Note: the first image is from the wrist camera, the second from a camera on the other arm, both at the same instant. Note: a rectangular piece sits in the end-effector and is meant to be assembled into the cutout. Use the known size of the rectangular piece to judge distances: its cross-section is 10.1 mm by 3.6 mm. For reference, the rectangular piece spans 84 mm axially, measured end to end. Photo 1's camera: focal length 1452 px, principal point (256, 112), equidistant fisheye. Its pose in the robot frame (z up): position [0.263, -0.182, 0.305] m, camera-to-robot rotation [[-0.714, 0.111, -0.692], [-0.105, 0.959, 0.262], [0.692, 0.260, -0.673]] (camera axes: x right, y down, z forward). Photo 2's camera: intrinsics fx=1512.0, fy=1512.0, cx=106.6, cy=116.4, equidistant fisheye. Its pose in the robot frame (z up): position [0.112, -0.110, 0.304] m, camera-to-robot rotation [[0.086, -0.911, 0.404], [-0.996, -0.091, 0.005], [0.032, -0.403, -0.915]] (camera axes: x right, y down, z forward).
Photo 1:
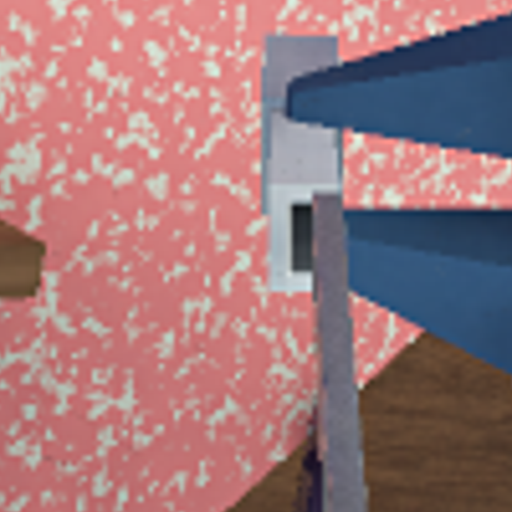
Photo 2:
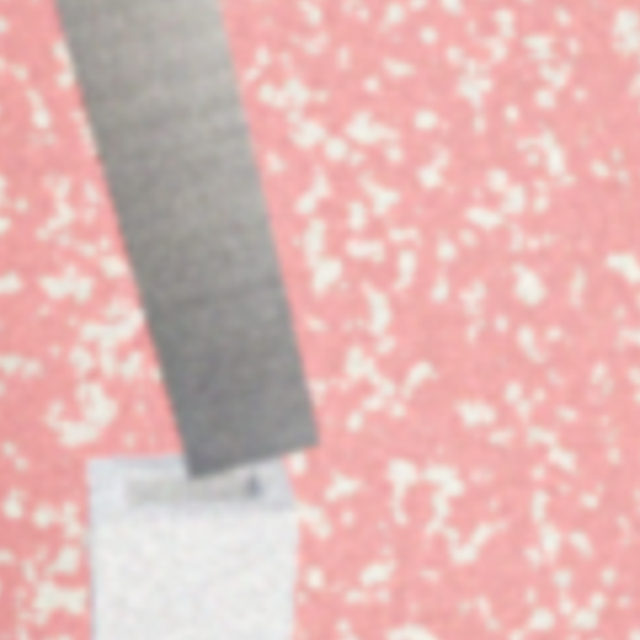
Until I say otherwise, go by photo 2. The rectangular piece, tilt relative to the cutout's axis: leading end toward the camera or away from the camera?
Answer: Away
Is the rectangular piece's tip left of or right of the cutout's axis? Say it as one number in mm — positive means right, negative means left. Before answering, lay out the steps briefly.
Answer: Leading end at (252, 450), cutout at (190, 485)
Gap along the axis ≈ 4.7 mm
Pushed straight in, it lands at (250, 502)
Its miss has a component of 60.8 px right
Scale that way ≈ 13.21 px/mm
Offset = 60.8 / 13.21 = 4.6 mm
Answer: 4.6
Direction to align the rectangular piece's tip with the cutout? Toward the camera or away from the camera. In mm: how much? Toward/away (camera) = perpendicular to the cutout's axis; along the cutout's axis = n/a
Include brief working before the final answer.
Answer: Photo 2: leading end at (252, 450), cutout at (190, 485)
Photo 1: leading end at (326, 224), cutout at (304, 239)
Let g be the gap along the axis, d the offset away from photo 2's camera, and s the offset to the right in photo 2
s ≈ 4.6 mm
In photo 2 it looks 2.6 mm out along the axis: 0.82 g + 0.58 d - 0.01 s = 2.6
In photo 1 it looks 2.8 mm across the axis (right is positive): -0.98 d + 0.18 s = 2.8
Solving: g = 4.7 mm, d = -2.0 mm
Answer: 2.0 mm away
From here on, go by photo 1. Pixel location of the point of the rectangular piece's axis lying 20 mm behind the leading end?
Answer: (333, 335)
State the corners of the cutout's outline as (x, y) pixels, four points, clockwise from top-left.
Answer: (289, 202), (319, 202), (318, 275), (288, 275)
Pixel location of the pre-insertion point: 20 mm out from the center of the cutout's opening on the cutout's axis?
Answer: (305, 314)
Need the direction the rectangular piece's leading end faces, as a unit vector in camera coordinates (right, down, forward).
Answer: [0.00, -0.57, 0.82]
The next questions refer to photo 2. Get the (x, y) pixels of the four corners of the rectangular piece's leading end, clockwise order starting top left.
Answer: (183, 454), (314, 419), (323, 446), (189, 482)
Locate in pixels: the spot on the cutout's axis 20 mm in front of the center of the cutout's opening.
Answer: (194, 252)
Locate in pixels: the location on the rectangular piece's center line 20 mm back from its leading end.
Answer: (193, 217)
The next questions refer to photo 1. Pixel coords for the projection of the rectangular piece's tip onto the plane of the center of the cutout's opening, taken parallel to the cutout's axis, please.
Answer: (325, 209)
